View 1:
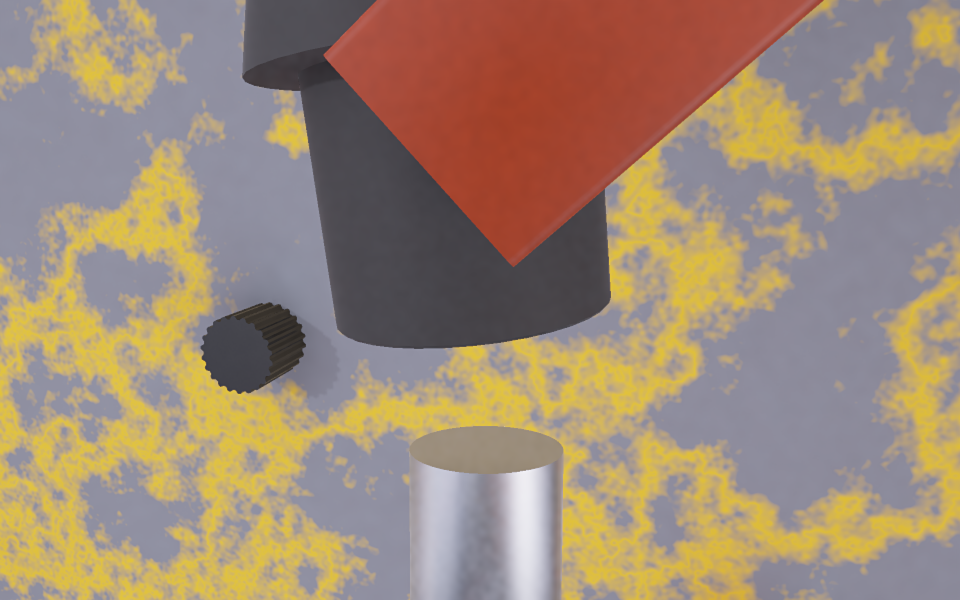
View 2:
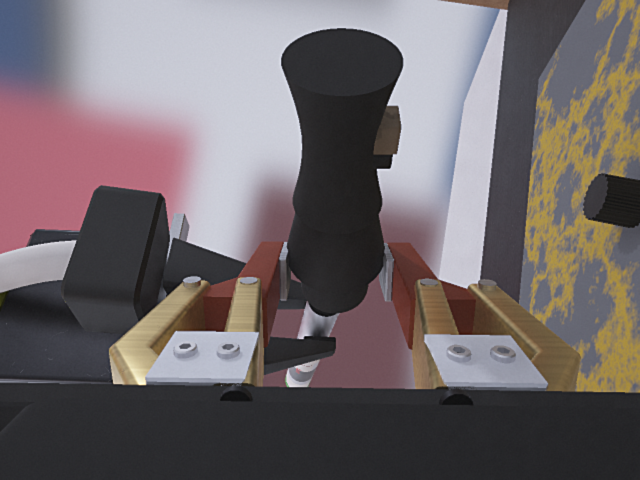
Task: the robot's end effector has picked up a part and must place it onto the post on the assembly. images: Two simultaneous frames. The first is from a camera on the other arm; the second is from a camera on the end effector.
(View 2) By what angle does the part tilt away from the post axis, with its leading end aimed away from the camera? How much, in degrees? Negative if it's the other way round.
-3

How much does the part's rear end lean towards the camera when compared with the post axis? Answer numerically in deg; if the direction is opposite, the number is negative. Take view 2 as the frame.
-3

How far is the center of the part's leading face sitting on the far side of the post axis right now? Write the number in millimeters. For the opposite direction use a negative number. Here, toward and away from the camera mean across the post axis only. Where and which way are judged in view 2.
1.7

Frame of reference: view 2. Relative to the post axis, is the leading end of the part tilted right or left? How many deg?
right, 9 deg

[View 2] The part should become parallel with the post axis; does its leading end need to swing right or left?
left
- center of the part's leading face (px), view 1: (473, 307)
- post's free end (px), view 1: (486, 447)
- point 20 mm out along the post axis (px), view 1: (487, 237)
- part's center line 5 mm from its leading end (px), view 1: (468, 256)
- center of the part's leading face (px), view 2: (334, 283)
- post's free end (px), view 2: (325, 299)
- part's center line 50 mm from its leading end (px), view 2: (337, 196)
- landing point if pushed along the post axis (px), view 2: (329, 297)
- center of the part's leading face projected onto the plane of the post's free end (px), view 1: (473, 441)
